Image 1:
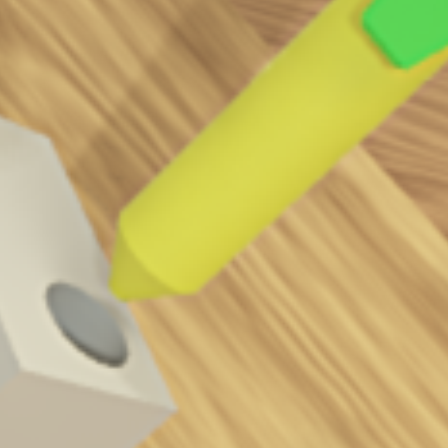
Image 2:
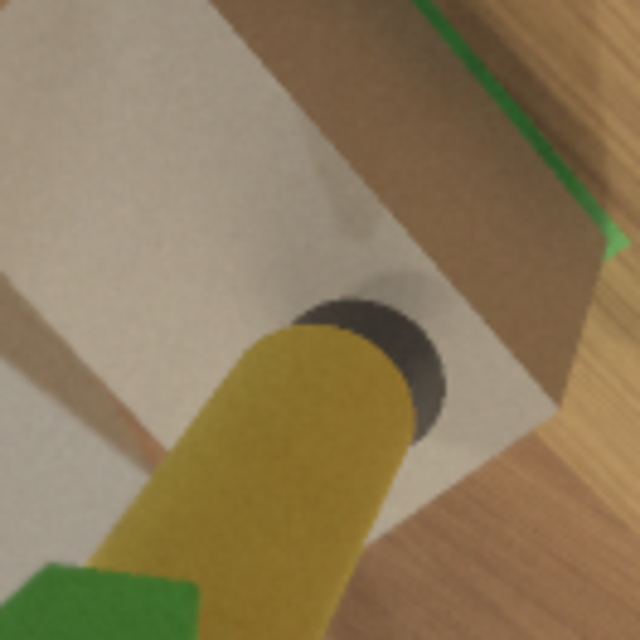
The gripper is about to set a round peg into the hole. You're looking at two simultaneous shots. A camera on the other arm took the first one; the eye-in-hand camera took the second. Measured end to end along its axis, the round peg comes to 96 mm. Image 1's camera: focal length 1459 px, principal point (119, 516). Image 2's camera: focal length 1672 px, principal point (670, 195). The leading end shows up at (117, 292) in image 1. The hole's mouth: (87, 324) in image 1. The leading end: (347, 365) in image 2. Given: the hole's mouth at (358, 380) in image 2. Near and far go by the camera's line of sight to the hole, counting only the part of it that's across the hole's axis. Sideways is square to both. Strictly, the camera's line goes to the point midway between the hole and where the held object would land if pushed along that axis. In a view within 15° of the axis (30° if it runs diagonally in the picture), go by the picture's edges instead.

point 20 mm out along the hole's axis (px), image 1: (153, 261)
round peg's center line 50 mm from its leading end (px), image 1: (294, 122)
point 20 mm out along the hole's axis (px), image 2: (316, 452)
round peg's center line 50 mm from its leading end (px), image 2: (215, 586)
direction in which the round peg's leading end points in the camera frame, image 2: [0.06, -0.31, 0.95]
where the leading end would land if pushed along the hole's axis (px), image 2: (361, 341)
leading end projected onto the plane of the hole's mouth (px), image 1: (94, 314)

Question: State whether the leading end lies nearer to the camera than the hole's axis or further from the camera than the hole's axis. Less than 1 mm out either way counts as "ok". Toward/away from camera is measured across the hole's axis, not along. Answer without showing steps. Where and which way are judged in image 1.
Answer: further

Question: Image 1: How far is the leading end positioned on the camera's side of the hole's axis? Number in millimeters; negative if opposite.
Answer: -5.3

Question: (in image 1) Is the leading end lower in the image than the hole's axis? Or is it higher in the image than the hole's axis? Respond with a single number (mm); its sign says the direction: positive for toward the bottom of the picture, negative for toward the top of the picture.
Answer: -0.5

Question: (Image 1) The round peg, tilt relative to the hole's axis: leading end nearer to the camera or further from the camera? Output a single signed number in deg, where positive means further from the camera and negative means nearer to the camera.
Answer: 0
